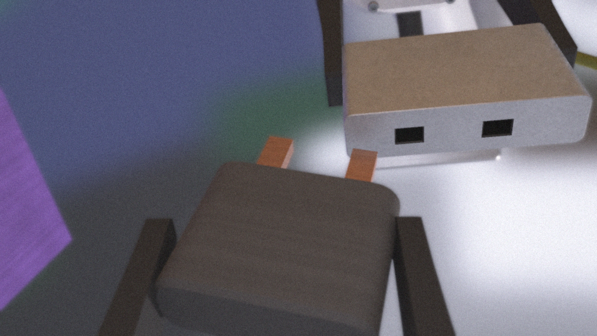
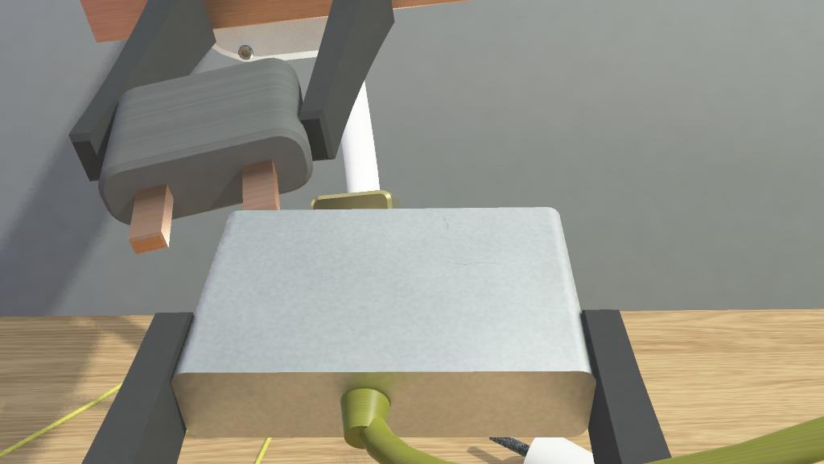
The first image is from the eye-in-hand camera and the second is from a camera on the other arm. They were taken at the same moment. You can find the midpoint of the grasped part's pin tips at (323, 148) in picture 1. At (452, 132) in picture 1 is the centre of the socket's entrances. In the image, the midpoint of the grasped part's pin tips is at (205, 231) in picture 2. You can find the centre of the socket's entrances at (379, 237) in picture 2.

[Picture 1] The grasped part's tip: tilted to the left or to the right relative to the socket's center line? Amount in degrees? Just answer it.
12 degrees right

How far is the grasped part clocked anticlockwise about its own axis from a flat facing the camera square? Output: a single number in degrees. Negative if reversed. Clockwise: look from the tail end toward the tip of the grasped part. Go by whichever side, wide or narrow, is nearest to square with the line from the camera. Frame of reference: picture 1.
15

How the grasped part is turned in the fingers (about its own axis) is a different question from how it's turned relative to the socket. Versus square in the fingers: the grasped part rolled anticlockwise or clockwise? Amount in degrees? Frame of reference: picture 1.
1 degree clockwise

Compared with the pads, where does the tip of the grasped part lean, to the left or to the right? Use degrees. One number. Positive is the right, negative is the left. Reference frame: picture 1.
13

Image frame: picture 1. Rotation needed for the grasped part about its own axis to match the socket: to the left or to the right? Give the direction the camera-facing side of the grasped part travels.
Left

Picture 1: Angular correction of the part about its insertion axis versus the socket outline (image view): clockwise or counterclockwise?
counterclockwise
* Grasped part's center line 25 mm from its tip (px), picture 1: (298, 216)
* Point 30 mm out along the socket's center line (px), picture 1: (476, 215)
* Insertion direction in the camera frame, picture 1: [0.05, -0.64, 0.76]
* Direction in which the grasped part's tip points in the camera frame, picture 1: [0.25, -0.64, 0.73]
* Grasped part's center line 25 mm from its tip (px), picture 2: (208, 162)
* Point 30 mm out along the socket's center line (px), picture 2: (386, 151)
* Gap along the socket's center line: 3.0 mm
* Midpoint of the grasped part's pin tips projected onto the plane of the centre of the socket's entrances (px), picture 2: (201, 240)
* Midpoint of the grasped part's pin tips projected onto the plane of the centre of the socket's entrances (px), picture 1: (323, 141)

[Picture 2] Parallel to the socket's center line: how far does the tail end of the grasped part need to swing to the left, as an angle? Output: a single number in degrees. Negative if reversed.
-11

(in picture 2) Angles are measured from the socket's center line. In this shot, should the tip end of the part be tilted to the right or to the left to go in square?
It should be tilted to the left.

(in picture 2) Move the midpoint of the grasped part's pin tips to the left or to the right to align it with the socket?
Right

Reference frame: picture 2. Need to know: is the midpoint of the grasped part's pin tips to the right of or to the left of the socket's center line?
Left
